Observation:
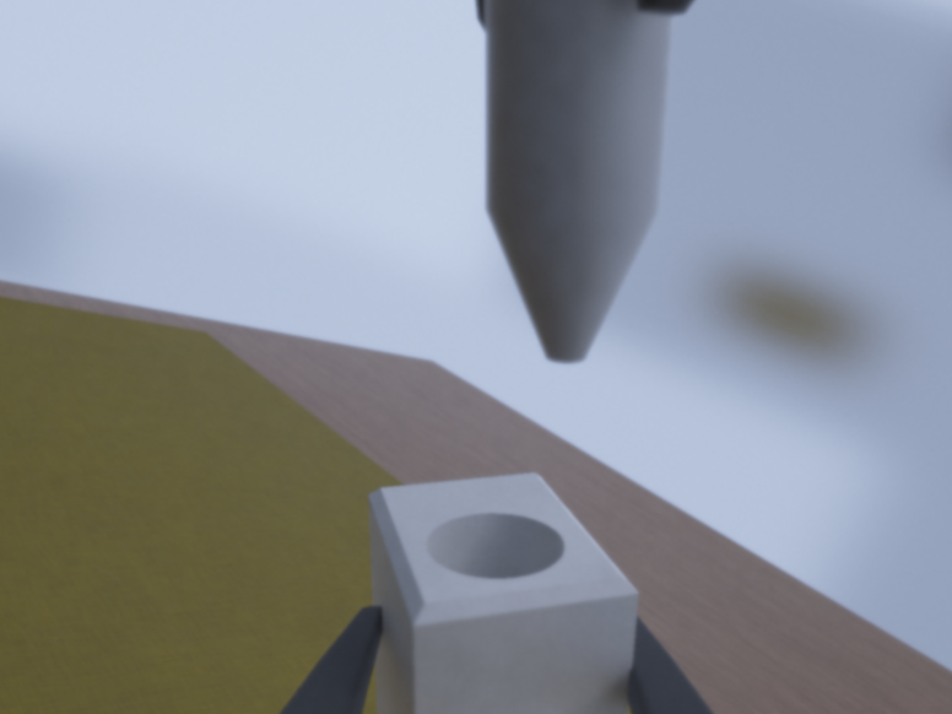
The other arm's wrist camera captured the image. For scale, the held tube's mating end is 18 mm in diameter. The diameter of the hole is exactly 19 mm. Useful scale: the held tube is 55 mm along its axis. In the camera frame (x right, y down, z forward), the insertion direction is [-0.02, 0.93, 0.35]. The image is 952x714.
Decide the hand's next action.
Tilt the held tube's tail end 2° away from the viewer, pivoting on its tip. Shift the held tube 0.0078 m to the left and 0.0103 m away from the viewer. Then guide it straight in.
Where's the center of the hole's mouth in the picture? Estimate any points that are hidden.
(495, 543)
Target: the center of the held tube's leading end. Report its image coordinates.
(565, 357)
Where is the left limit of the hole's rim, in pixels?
(426, 540)
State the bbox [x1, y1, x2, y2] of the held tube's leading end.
[545, 351, 585, 363]
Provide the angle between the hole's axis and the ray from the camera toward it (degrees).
62
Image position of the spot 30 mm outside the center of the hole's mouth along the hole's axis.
(500, 328)
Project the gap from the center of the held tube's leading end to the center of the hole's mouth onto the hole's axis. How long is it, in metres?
0.0293 m
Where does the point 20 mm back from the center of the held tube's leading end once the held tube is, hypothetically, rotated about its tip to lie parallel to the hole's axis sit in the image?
(574, 170)
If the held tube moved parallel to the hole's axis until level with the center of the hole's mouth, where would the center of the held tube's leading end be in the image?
(554, 584)
